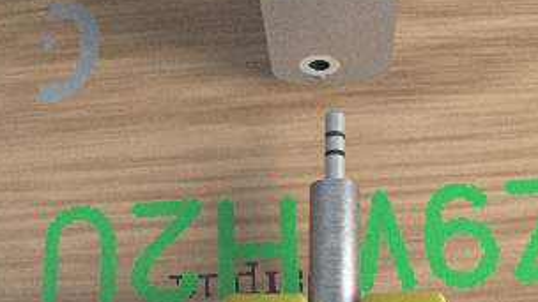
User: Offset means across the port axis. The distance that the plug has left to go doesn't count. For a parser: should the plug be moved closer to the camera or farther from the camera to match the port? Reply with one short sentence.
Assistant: It should be moved farther from the camera.

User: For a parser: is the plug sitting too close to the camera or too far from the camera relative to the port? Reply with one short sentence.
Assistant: It is too close to the camera.

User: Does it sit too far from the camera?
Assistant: No.

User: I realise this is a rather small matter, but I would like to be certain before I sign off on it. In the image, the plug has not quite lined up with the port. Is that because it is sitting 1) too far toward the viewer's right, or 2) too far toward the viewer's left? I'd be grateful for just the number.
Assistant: 1
